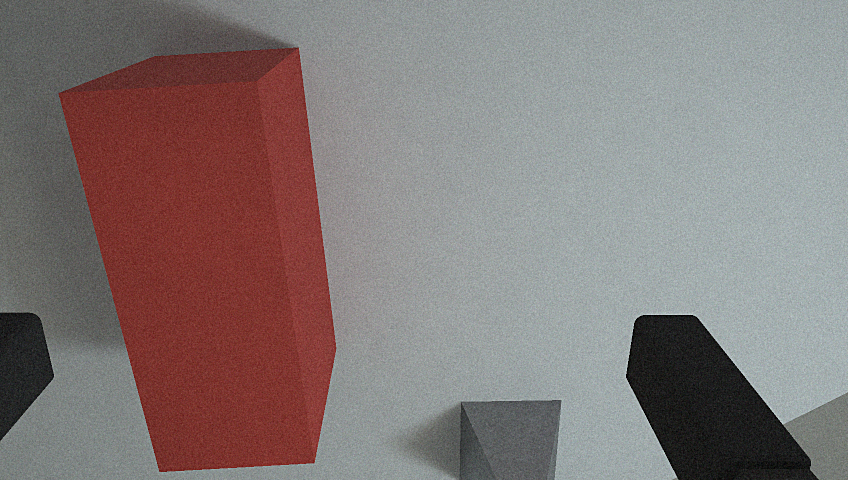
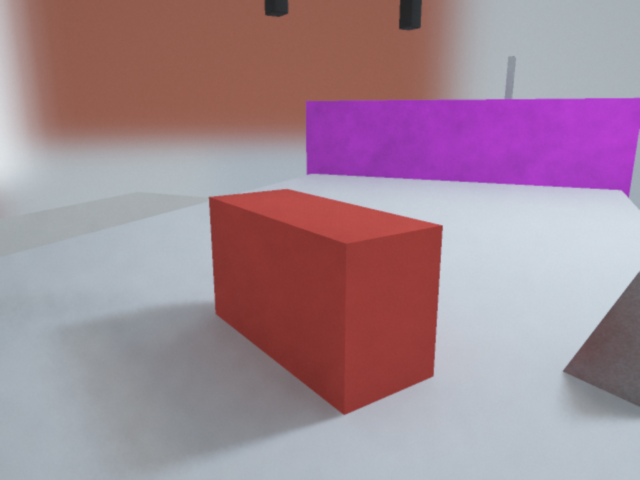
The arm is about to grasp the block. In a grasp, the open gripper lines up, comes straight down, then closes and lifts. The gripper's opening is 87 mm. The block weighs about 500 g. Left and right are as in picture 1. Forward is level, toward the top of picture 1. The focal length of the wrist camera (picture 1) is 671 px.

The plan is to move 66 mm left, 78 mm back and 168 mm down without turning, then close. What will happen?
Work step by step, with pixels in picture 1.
Open fingertips: [129, 294] and [335, 295]
Their height above the table: 9 mm
Way in: clear.
The fingers overlap it by 66 mm from their tips.
Width at the pads: 54 mm
Once gripped, the pads press on it head-on.
Weight: about 500 g
Center of mass: [231, 252], 32 mm horizontally from the middle of where it's gripped
The pads can hold that.
Answer: It's held firmly, and lifts cleanly.

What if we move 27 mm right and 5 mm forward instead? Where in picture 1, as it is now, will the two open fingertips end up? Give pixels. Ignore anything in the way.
[225, 313] and [811, 315]

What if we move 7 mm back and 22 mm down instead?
[118, 317] and [588, 318]

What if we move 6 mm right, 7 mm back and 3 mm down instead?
[106, 374] and [652, 375]
